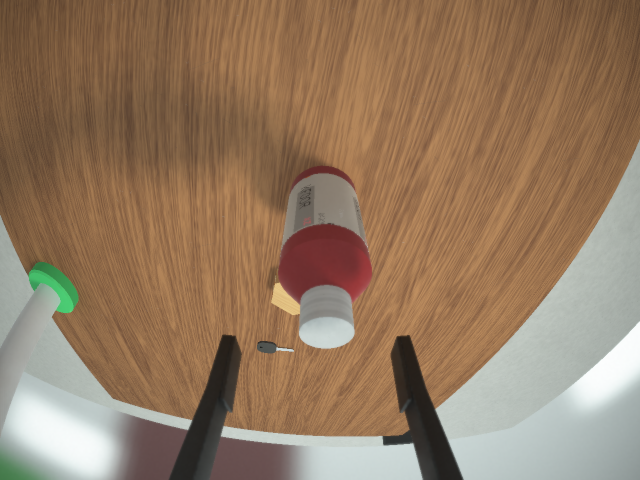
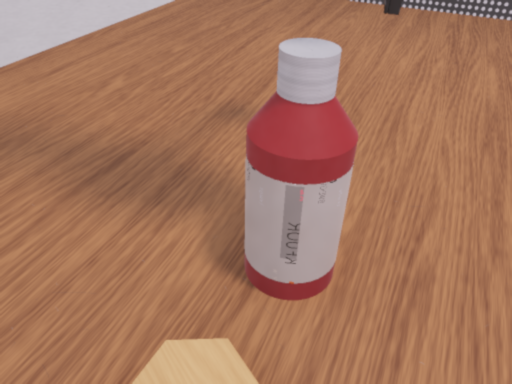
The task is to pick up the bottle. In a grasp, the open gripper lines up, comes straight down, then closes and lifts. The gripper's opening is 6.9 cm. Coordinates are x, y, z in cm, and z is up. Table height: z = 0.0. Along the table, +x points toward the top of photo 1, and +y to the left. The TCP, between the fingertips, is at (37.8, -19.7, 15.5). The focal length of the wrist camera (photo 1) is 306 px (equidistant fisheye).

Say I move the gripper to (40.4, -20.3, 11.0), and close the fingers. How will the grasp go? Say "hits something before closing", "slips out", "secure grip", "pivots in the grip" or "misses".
misses

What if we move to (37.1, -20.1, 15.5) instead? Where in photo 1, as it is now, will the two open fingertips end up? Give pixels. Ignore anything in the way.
(250, 353) and (398, 353)

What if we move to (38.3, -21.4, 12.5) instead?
(280, 288) and (416, 287)
